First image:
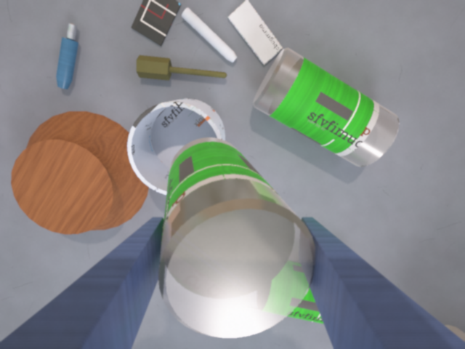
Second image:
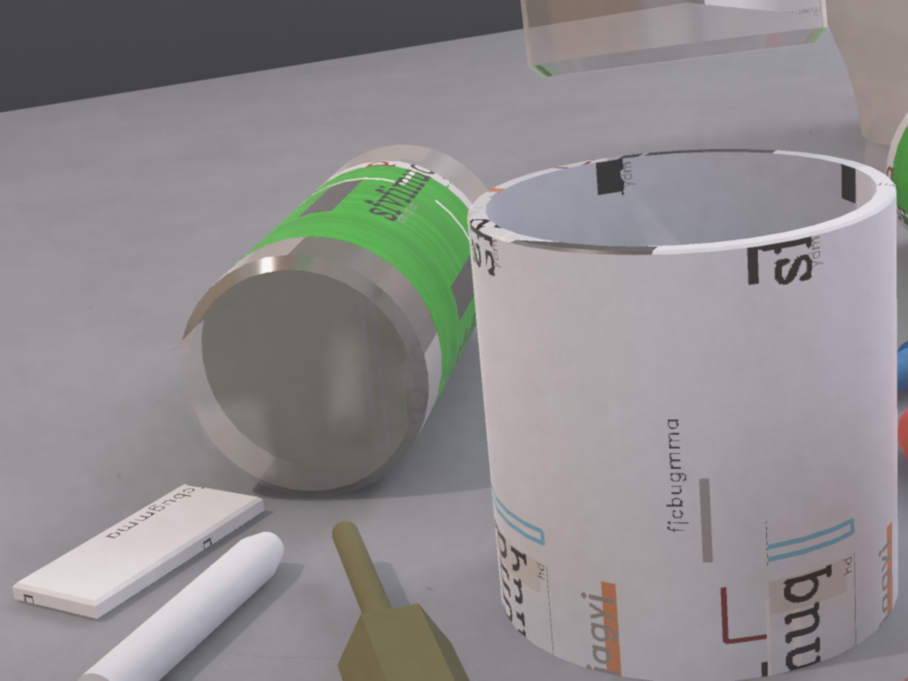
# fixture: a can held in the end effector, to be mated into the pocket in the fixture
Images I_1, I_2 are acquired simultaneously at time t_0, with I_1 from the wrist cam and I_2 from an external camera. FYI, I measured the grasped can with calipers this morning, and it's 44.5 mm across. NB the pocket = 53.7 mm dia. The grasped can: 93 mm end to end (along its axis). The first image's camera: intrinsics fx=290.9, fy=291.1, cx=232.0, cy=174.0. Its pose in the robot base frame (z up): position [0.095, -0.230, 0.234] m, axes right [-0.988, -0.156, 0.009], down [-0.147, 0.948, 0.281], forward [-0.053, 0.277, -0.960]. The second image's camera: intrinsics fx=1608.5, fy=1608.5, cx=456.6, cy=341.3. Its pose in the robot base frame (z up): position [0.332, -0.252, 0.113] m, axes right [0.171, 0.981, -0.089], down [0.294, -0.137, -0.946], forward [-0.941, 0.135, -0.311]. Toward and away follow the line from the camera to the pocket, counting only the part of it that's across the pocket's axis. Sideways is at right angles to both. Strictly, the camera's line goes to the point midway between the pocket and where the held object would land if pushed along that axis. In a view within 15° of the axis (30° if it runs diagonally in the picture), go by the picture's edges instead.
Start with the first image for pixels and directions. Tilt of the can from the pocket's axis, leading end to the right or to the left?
Left
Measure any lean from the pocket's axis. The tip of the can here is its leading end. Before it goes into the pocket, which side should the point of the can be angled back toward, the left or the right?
It should be angled back toward the right.
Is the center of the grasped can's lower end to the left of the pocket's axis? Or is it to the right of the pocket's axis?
Right
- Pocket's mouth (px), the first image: [175, 151]
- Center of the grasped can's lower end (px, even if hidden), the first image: [208, 175]
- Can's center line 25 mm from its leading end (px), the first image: [213, 190]
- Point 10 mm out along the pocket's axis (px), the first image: [172, 154]
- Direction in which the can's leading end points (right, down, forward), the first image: [-0.18, -0.29, 0.94]
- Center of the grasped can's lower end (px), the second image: [677, 60]
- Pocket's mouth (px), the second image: [677, 194]
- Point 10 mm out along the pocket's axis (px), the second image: [674, 122]
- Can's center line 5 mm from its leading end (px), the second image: [673, 26]
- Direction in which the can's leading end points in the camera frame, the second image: [0.12, 0.98, 0.15]
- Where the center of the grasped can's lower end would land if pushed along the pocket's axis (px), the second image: [681, 157]
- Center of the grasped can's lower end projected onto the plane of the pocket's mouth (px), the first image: [210, 168]
